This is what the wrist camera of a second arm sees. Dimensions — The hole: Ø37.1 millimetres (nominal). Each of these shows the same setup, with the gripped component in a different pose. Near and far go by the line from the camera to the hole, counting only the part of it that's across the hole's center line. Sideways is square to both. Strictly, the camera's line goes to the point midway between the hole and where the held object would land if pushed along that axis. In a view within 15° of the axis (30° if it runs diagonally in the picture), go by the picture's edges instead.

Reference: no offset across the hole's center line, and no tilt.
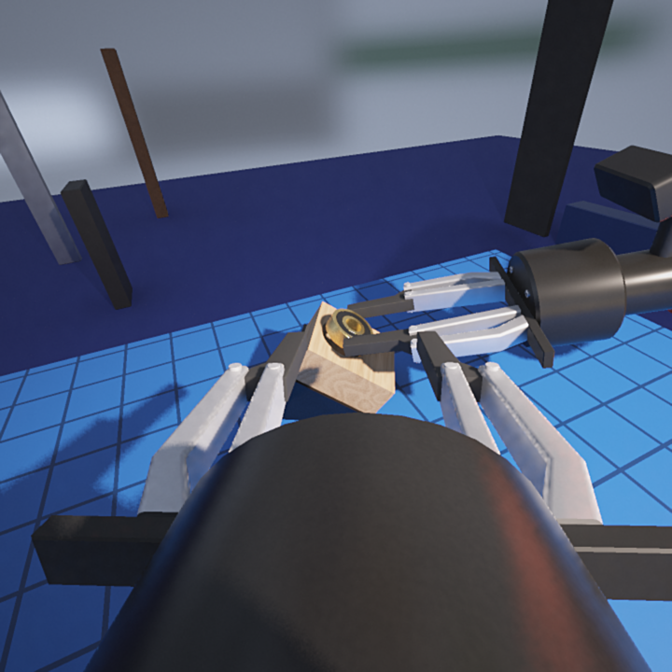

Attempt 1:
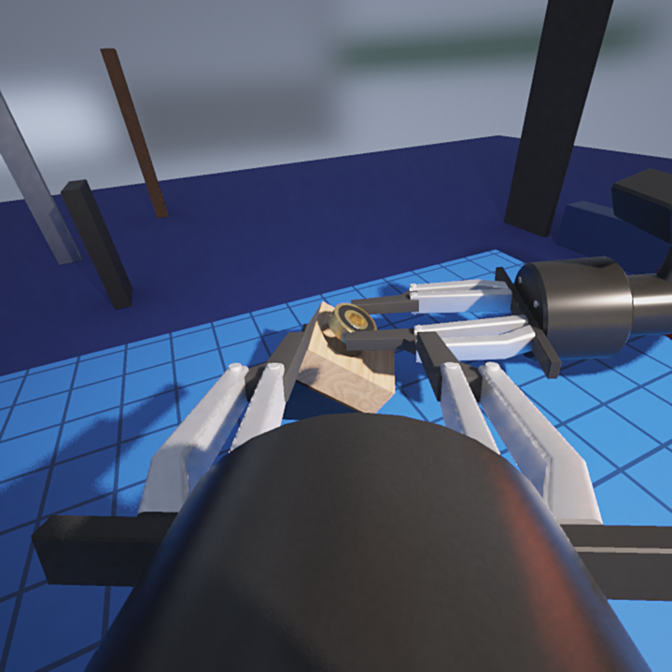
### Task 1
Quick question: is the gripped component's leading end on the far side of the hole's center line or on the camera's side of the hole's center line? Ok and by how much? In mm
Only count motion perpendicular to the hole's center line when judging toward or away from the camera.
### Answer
camera's side, 2.2 mm
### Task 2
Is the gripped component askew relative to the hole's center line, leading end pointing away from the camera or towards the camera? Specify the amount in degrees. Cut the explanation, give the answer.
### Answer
away, 1°
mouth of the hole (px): (343, 338)

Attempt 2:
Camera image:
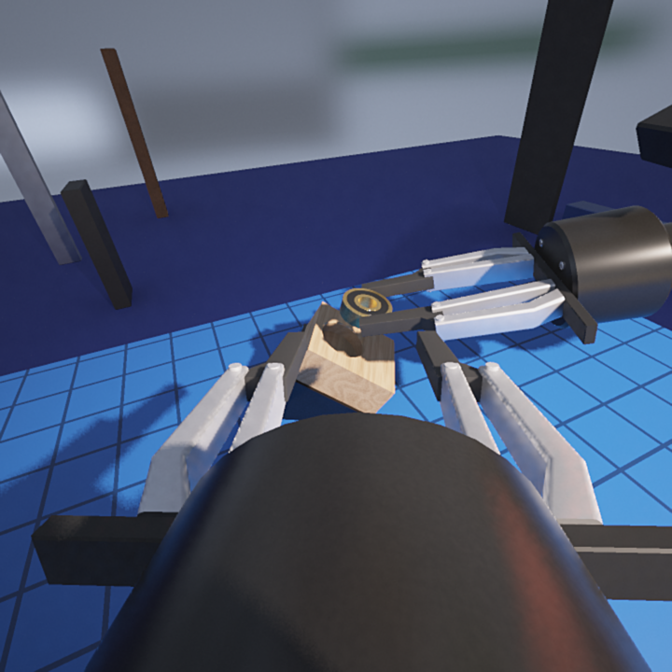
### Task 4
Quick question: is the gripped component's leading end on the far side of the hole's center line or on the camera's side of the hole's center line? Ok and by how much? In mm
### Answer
camera's side, 6.1 mm
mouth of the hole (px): (343, 338)
